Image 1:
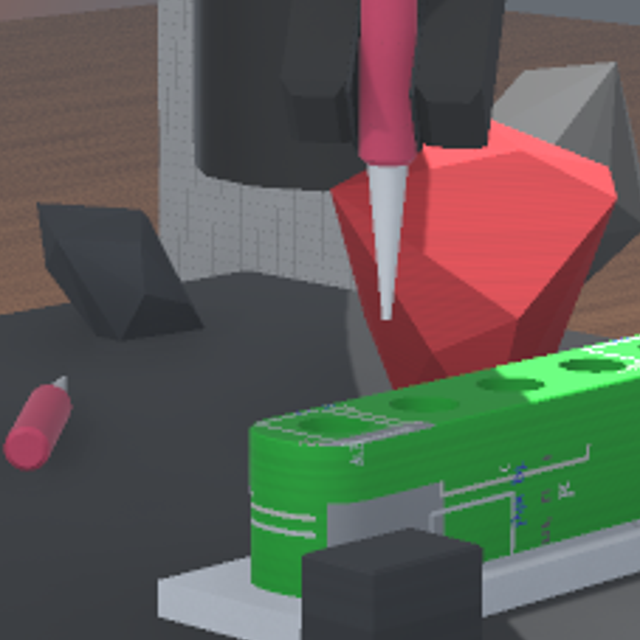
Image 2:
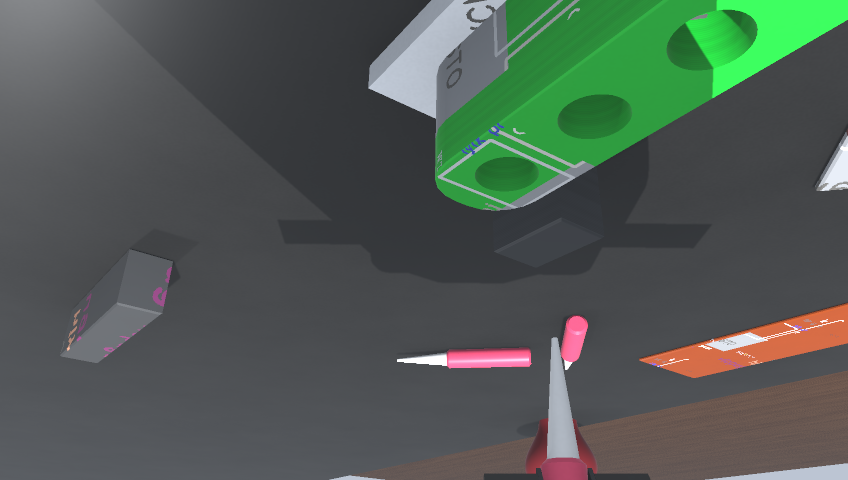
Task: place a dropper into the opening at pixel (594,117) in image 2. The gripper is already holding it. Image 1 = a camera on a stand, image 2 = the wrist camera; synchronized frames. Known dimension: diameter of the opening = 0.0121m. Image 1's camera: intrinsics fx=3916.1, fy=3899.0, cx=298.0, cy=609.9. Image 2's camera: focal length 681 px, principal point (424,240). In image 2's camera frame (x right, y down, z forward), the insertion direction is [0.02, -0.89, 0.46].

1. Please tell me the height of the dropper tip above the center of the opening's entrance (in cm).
2.31

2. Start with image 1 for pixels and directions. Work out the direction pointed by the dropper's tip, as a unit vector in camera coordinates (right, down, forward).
[0.00, 0.96, 0.27]

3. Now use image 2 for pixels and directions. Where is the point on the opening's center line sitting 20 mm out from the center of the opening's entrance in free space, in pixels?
(606,224)

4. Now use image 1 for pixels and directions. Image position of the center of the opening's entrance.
(424,404)

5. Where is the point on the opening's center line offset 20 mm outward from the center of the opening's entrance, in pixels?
(425,286)

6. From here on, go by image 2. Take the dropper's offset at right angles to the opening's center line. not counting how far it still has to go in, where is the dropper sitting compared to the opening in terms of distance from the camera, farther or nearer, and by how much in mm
farther, 42.7 mm

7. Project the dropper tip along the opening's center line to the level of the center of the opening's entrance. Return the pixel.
(547,239)

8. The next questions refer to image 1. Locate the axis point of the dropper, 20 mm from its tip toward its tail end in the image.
(387,191)

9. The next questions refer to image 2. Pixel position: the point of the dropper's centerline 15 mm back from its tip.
(559,411)

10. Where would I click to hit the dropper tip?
(554,338)

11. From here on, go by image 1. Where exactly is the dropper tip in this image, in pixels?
(386,319)

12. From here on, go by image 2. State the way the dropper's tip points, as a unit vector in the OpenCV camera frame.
[0.02, -0.89, 0.46]

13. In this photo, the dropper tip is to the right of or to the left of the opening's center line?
Left

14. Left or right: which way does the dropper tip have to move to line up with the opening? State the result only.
Right

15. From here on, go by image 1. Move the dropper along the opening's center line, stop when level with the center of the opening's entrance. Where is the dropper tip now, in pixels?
(385,464)
